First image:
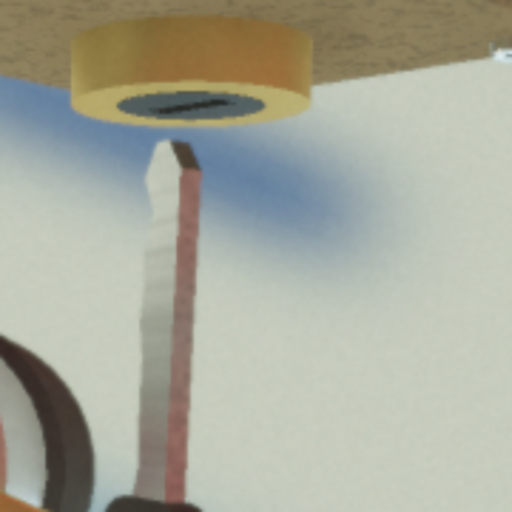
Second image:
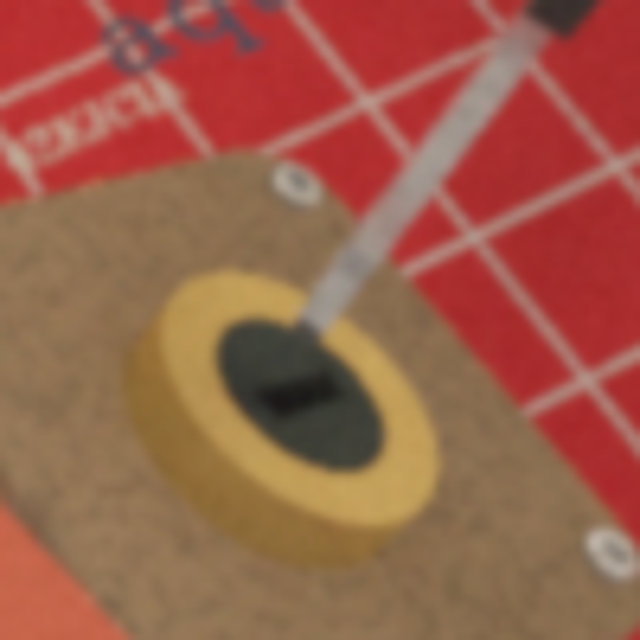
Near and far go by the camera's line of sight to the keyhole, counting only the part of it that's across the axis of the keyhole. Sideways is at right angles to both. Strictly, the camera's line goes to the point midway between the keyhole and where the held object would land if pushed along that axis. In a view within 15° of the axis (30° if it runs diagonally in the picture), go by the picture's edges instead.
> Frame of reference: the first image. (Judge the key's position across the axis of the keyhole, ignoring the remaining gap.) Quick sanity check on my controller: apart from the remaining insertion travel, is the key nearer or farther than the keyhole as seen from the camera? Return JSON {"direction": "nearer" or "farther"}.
{"direction": "nearer"}
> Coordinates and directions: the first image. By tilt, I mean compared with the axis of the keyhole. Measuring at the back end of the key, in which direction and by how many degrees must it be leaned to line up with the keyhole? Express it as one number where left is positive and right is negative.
-2°
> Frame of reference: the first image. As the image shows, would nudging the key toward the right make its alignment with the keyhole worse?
No
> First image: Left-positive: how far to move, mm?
-2 mm
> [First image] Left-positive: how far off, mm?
2 mm
